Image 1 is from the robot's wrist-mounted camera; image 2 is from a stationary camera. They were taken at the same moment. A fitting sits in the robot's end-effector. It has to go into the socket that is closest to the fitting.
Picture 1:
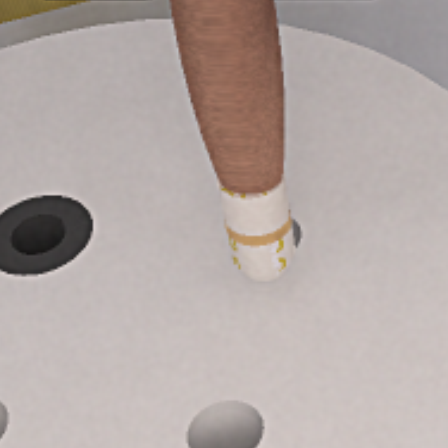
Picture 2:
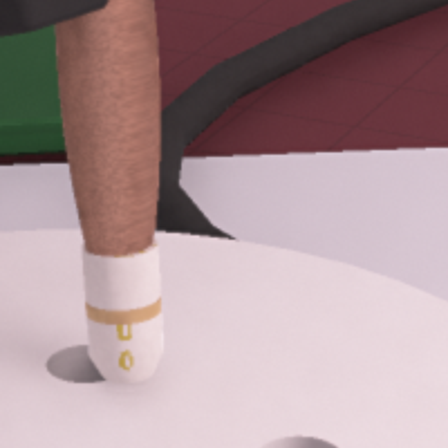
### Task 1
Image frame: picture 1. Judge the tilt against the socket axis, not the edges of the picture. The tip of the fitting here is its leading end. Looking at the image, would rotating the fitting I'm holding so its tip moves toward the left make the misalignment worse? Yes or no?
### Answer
Yes
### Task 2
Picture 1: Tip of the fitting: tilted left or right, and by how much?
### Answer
Left by 4°
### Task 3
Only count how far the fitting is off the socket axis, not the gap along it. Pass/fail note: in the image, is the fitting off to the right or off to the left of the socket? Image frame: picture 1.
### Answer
Off to the left
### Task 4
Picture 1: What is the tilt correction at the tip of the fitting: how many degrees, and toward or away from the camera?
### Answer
4° away from the camera
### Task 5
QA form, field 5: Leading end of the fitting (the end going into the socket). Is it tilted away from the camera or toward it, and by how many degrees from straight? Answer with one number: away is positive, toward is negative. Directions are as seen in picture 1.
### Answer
-4°
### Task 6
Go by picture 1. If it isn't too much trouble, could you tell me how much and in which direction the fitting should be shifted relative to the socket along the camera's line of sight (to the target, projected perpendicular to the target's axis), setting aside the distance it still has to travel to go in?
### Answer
4.4 mm away from the camera
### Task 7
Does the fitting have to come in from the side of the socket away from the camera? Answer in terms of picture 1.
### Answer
No
